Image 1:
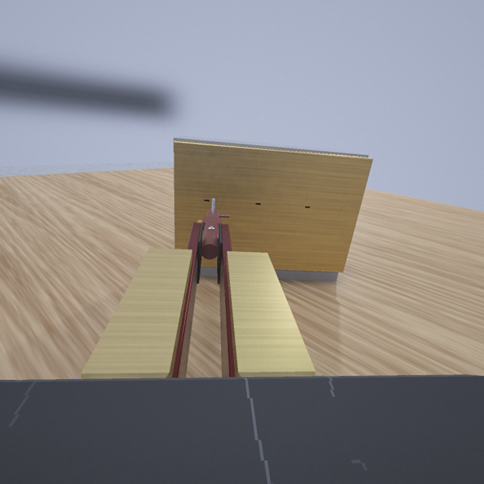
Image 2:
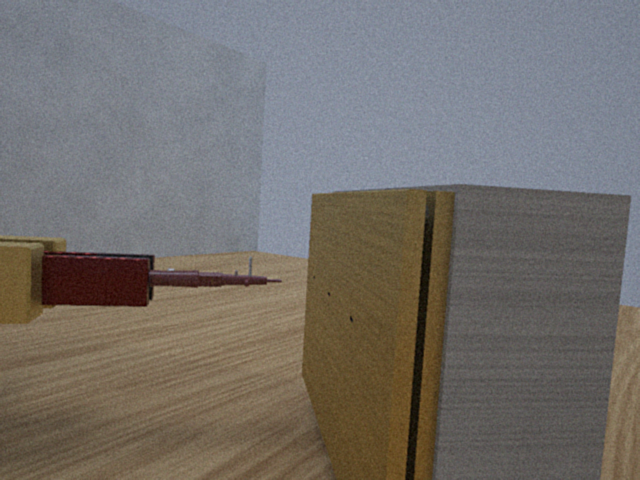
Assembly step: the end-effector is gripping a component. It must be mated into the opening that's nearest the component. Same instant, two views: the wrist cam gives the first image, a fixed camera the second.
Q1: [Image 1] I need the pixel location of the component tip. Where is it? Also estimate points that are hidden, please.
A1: [213, 208]
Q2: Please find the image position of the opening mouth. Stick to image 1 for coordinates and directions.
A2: [206, 200]
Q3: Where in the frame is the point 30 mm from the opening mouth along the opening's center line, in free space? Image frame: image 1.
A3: [204, 212]
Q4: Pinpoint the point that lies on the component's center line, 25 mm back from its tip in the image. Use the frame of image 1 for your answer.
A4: [212, 220]
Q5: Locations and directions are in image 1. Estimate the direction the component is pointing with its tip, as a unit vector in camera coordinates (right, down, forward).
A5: [-0.07, -0.40, 0.91]
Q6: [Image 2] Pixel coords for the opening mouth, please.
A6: [314, 277]
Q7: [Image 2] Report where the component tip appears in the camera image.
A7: [281, 280]
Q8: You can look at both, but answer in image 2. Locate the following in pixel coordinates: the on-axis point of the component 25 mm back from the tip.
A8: [223, 279]
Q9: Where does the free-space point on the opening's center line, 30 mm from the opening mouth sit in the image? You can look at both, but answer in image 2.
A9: [247, 275]
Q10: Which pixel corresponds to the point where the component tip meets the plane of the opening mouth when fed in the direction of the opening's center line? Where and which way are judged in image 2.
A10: [315, 281]
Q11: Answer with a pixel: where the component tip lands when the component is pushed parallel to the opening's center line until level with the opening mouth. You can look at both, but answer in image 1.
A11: [213, 202]
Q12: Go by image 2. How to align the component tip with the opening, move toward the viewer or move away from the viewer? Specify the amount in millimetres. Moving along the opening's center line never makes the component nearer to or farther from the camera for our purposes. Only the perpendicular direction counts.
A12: 5 mm away
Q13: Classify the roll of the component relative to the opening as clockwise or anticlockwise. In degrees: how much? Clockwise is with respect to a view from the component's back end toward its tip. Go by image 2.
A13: Can't tell exactly from this view: probably between 5° clockwise and 40° anticlockwise. I'd look again from closer, or from another side.
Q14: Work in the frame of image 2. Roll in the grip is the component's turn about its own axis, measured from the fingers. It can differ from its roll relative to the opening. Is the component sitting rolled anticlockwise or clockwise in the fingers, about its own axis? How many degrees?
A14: Hard to tell from this view: probably between 22° clockwise and 23° anticlockwise. I'd look again from closer, or from another side.
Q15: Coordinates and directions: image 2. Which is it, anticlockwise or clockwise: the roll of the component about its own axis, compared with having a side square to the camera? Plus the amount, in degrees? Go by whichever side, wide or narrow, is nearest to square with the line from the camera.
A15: Can't tell exactly from this view: probably between 36° clockwise and 18° anticlockwise. A closer look or another angle would help.
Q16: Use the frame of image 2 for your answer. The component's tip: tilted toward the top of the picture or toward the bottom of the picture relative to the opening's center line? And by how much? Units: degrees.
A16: 0°
